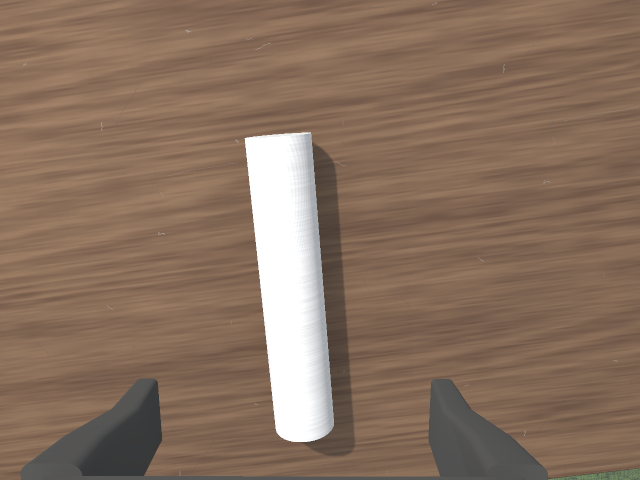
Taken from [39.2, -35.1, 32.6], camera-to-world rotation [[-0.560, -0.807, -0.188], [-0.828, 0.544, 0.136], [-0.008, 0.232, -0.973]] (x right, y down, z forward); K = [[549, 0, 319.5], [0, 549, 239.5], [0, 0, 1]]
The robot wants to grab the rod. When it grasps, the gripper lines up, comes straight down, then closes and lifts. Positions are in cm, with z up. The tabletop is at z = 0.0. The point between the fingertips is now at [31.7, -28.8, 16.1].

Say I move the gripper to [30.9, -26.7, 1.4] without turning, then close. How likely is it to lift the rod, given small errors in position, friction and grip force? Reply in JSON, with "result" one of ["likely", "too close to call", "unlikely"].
{"result": "likely"}
